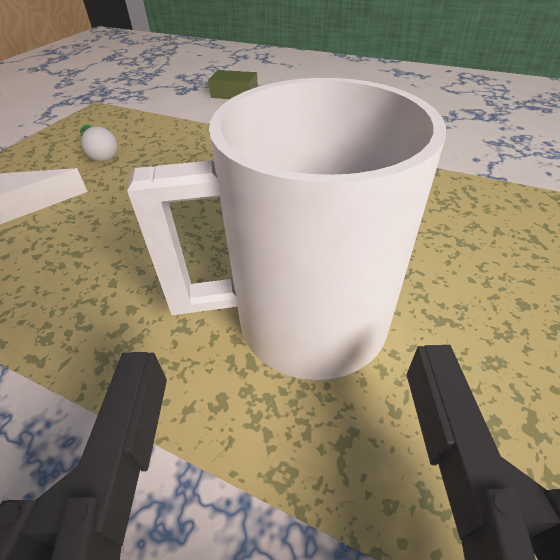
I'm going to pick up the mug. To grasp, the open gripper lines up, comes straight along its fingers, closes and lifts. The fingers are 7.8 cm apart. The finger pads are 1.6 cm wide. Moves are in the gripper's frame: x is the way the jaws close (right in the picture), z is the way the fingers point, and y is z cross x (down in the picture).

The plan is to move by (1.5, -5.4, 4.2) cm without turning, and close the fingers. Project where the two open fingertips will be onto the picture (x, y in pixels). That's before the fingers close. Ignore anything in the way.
(197, 138) and (470, 130)

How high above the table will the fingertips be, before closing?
9.6 cm

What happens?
It's held firmly, and lifts cleanly.

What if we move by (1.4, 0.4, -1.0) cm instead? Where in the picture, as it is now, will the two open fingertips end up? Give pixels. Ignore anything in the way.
(202, 400) and (462, 395)

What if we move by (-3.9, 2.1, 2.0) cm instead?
(85, 353) and (285, 348)
